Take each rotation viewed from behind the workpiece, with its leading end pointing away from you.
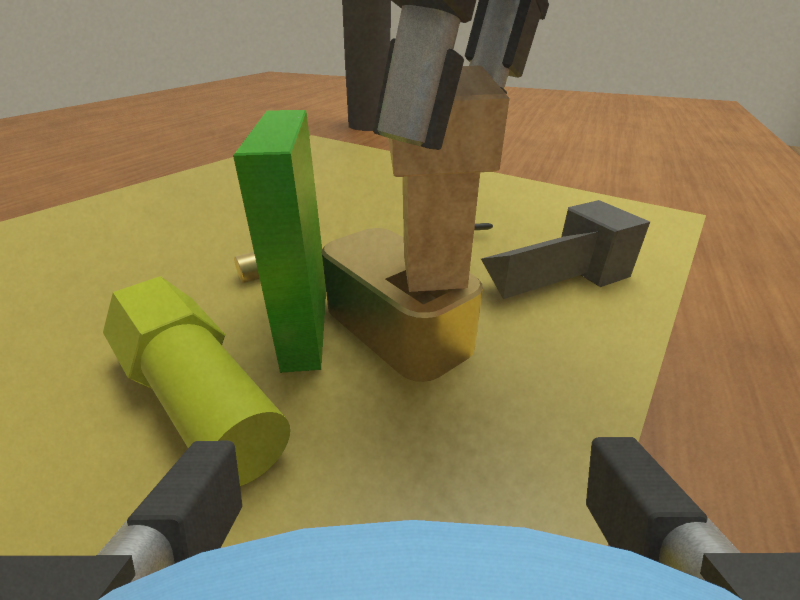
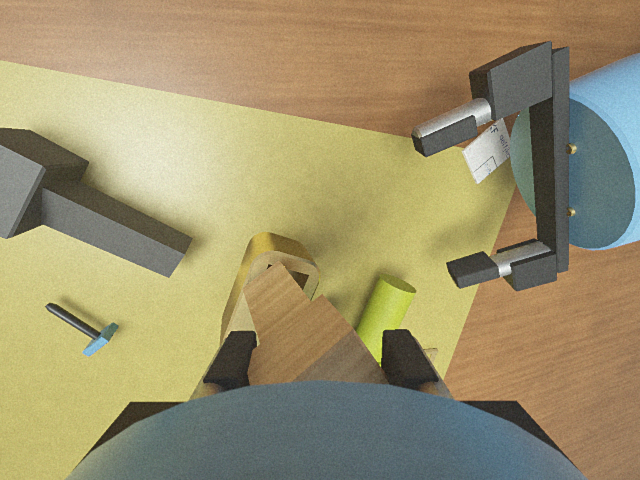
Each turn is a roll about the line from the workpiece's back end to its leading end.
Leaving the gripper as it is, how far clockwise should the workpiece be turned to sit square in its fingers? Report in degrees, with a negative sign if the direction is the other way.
31
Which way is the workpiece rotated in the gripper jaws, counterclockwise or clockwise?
Counterclockwise
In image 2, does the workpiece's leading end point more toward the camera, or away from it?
Away
